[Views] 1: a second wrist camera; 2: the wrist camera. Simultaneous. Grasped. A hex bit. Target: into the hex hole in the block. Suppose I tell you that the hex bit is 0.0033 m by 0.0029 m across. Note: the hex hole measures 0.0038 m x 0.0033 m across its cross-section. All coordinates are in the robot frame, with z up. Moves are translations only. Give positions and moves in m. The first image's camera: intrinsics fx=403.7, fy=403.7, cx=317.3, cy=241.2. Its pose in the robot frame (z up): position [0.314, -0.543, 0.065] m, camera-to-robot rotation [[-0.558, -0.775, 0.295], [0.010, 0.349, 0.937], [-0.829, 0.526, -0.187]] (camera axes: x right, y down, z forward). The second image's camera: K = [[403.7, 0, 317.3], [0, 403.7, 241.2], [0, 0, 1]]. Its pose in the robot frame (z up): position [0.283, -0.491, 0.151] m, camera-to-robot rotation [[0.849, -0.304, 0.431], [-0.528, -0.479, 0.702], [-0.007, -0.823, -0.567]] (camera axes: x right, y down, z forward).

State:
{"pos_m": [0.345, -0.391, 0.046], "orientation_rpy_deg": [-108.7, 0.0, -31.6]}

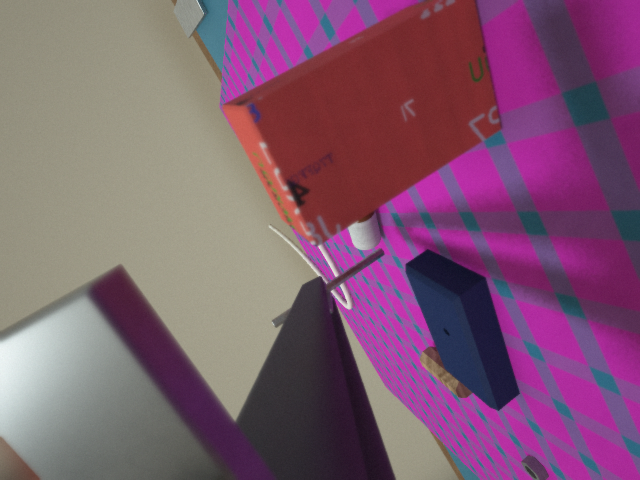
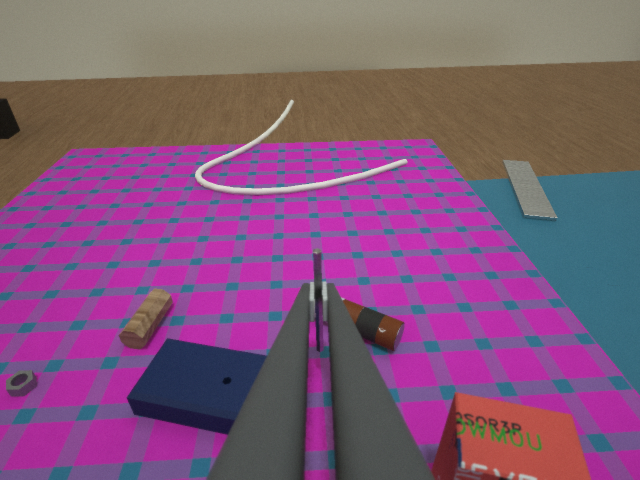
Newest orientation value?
[-108.7, 0.0, -31.6]
